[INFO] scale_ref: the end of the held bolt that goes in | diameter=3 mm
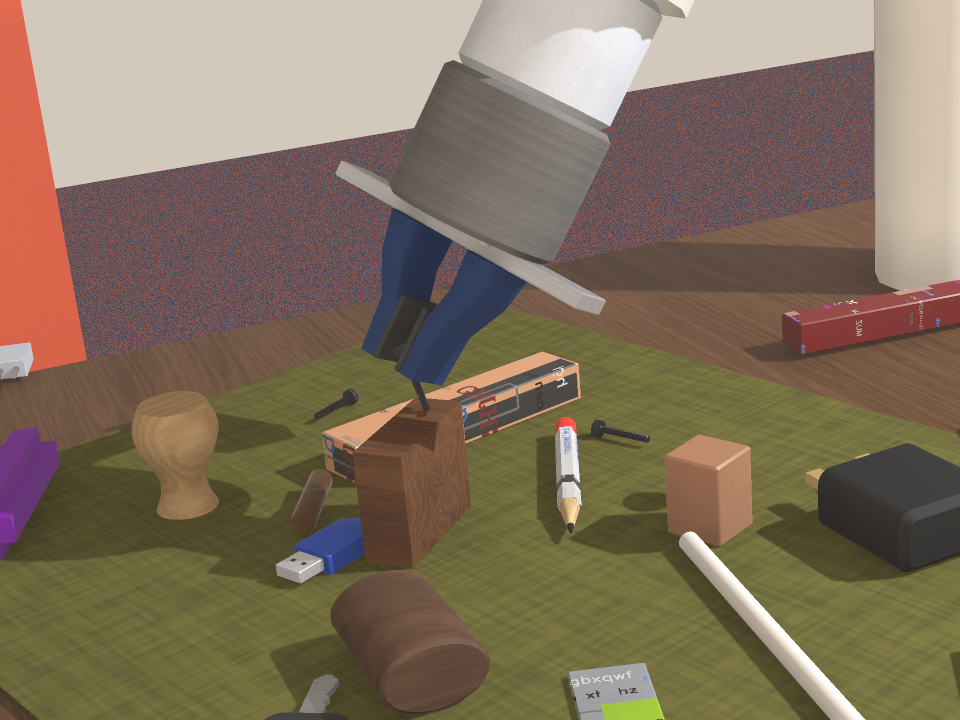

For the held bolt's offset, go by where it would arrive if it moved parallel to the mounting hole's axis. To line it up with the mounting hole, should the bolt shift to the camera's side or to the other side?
the camera's side
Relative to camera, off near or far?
Far
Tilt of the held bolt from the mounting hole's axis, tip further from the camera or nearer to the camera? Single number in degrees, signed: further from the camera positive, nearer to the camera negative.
-12
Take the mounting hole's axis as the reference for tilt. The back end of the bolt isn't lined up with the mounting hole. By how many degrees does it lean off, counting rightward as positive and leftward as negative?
-16°
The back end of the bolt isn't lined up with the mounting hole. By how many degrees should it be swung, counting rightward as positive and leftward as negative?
+16°
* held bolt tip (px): (427, 410)
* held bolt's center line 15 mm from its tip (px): (412, 373)
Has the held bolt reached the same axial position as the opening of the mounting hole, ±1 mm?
yes
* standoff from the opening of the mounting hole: 1 mm
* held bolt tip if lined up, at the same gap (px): (420, 413)
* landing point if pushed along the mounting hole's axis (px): (427, 412)
